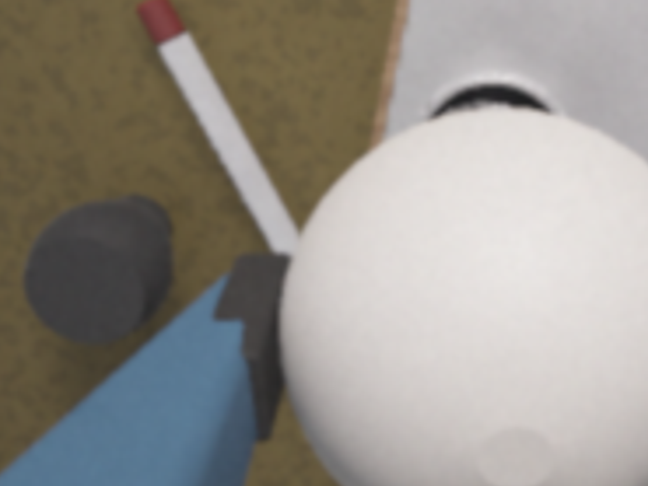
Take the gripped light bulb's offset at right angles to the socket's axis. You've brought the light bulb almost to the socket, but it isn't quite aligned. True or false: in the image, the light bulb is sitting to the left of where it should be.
True

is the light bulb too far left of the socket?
yes

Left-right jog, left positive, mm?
-2 mm

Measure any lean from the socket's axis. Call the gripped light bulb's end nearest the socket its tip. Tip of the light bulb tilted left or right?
Left

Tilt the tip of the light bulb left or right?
Right

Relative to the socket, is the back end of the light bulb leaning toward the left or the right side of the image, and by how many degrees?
Toward the right side, 2.8 degrees
